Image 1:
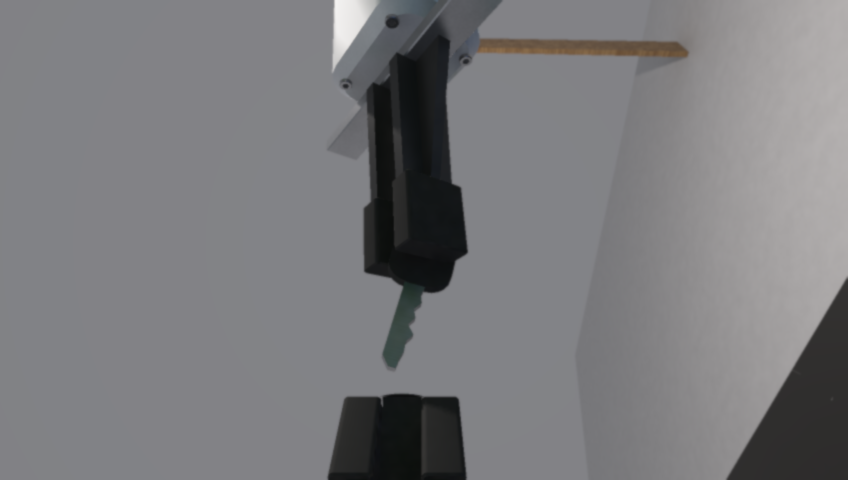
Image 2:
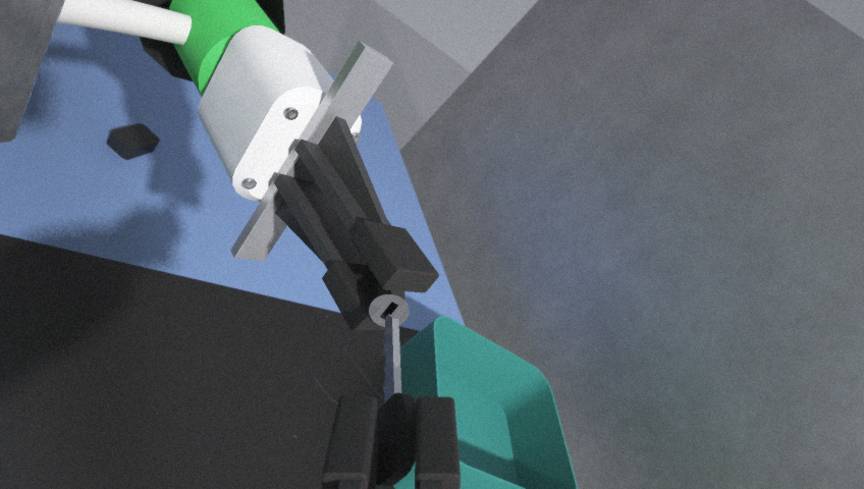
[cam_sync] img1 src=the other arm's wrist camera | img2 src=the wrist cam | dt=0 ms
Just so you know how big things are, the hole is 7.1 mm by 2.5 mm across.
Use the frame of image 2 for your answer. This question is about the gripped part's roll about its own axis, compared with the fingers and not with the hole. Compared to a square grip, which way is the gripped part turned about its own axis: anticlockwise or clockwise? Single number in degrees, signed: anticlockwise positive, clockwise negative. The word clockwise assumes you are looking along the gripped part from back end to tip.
-28
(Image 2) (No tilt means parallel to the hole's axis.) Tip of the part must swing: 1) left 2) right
2
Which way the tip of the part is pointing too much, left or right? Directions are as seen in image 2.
It points too much to the left.
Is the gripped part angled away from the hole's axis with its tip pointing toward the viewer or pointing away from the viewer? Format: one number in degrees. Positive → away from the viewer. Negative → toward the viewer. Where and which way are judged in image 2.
-17
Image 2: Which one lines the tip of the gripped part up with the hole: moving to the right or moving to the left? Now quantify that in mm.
Left, 0.4 mm
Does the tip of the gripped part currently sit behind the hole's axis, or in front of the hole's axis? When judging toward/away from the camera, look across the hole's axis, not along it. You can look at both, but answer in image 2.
In front
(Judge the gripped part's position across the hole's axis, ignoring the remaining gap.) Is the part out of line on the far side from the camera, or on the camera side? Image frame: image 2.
On the camera side, 3.2 mm.
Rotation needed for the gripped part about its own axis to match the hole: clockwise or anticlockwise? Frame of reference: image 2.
Clockwise
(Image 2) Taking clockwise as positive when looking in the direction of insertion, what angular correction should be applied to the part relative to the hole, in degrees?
7°
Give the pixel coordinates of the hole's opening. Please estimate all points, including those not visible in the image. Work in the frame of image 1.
(402, 399)
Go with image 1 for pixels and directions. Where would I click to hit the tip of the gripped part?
(391, 369)
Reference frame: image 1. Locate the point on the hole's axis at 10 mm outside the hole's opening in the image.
(403, 360)
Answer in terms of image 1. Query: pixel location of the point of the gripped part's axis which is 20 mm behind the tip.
(409, 307)
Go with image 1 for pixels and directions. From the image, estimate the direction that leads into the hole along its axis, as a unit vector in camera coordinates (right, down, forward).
[0.00, 0.87, -0.49]
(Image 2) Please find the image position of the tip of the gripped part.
(390, 316)
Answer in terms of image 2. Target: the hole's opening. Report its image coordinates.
(389, 311)
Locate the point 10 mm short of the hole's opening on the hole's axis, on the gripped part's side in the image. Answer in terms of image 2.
(387, 330)
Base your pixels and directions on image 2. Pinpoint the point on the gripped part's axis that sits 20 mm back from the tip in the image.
(391, 376)
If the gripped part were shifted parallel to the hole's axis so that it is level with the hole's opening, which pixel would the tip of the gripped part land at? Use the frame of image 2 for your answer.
(391, 302)
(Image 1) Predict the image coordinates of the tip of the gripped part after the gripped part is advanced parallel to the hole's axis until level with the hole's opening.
(390, 398)
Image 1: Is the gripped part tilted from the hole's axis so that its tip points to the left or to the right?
Left
